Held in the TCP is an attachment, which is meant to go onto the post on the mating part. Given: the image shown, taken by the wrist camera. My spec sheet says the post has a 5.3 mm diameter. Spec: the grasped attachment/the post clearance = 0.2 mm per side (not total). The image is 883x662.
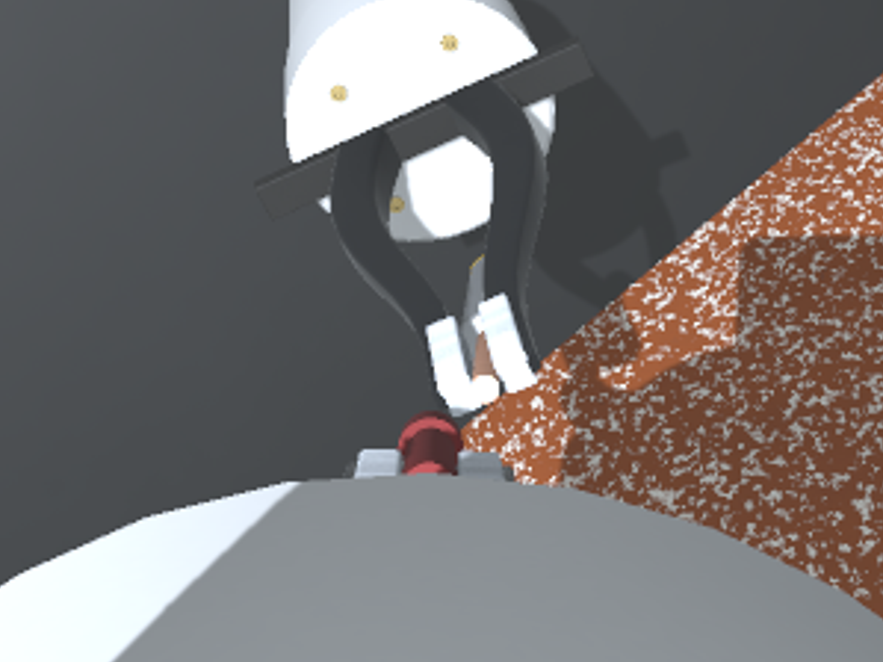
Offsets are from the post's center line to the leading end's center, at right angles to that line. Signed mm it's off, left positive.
8.4 mm

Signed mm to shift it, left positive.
-8.4 mm

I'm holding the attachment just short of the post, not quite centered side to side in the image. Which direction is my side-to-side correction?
Rightward.

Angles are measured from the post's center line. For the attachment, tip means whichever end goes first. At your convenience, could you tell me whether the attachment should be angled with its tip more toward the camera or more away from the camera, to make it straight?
Toward

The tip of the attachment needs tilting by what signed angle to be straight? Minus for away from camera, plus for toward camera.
+10°

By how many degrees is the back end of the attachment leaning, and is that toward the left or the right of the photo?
2°, toward the right.

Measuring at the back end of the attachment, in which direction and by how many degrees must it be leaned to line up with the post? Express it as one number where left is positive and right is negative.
+2°

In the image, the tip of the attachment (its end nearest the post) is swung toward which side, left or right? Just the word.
left

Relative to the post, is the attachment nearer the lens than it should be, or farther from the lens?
Farther

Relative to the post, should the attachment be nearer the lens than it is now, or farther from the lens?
Nearer
